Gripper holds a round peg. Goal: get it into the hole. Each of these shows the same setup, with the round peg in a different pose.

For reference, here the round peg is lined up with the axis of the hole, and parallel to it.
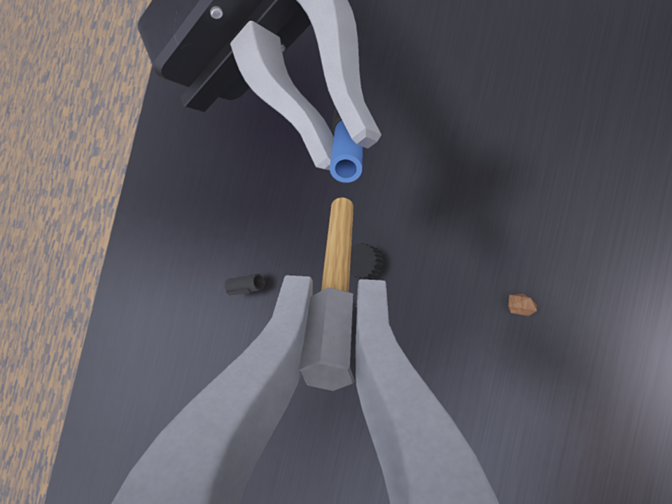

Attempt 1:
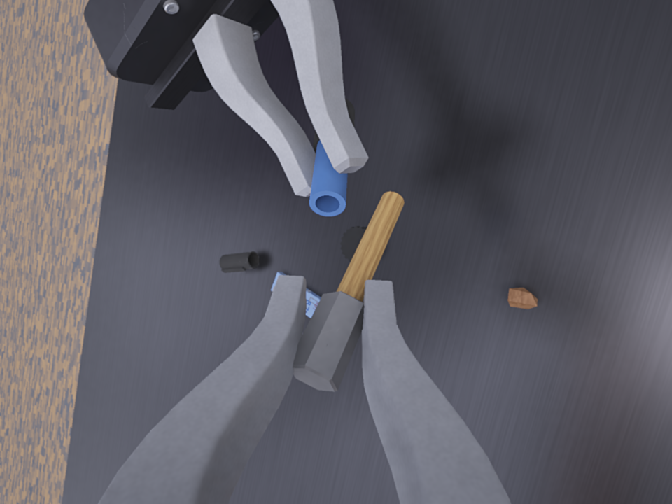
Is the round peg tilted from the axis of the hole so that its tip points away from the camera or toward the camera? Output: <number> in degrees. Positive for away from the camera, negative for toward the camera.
0
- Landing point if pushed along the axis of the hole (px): [392, 195]

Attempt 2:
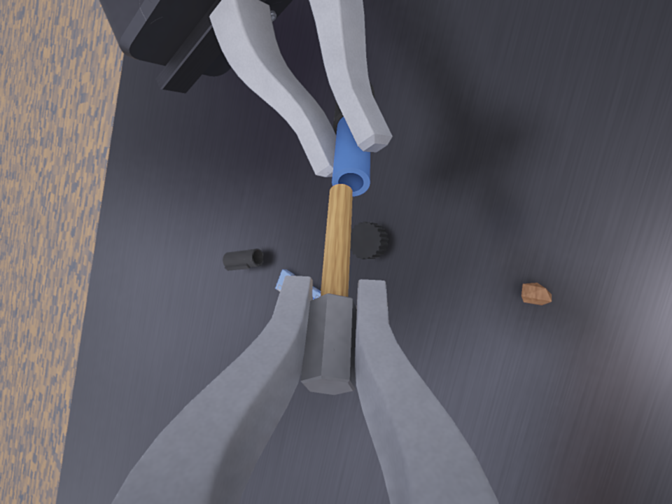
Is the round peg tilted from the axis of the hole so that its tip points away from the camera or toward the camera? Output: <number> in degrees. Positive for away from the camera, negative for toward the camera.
-2
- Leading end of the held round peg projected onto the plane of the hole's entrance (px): [341, 187]

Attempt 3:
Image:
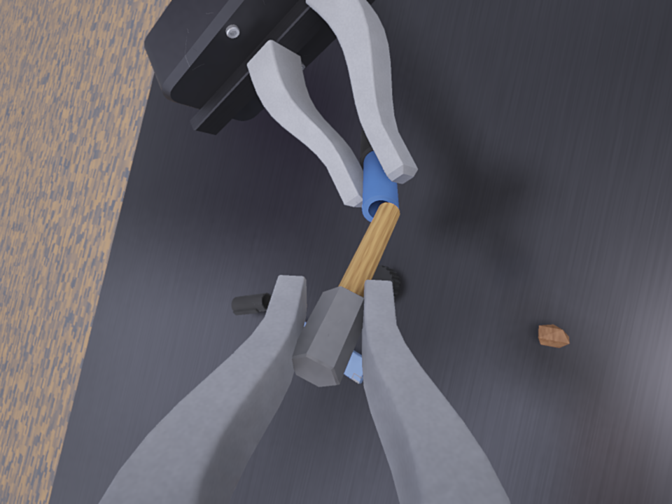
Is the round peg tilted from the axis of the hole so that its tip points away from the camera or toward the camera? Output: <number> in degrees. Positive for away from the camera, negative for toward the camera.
+2
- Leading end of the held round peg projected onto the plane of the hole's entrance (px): [388, 208]

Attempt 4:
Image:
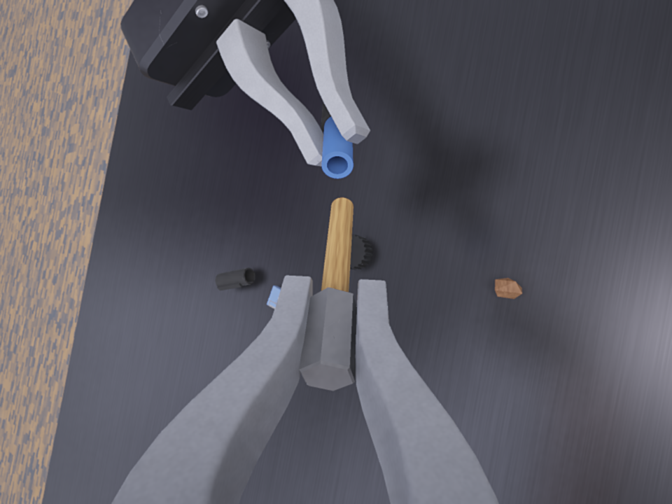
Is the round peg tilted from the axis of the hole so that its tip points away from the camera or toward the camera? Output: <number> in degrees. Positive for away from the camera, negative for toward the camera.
+2
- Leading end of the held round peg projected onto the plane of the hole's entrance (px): [342, 160]

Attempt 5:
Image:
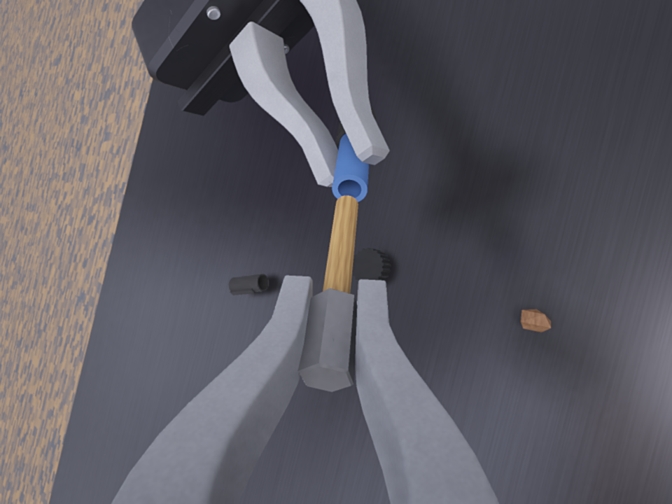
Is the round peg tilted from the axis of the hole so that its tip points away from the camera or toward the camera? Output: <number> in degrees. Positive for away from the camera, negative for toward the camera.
0
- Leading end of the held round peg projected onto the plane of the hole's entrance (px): [349, 189]

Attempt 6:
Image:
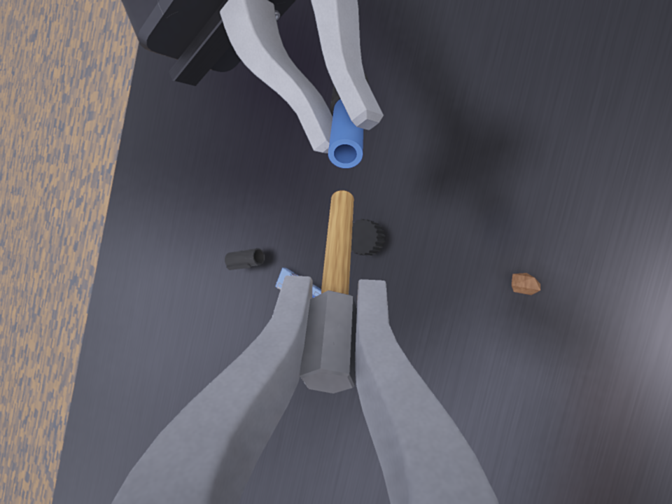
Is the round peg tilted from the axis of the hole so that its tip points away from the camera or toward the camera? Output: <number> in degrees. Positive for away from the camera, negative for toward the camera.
0
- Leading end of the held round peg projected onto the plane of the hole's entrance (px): [345, 162]

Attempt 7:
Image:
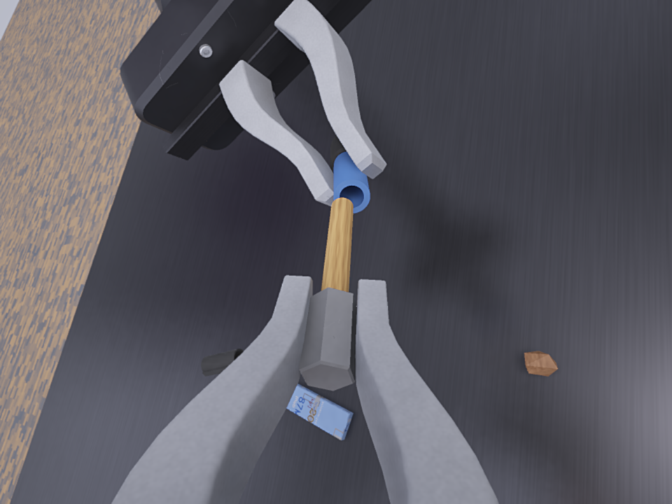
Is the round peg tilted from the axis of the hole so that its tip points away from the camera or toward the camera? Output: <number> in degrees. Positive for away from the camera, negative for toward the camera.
-12
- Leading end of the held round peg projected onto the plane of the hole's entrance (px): [342, 205]
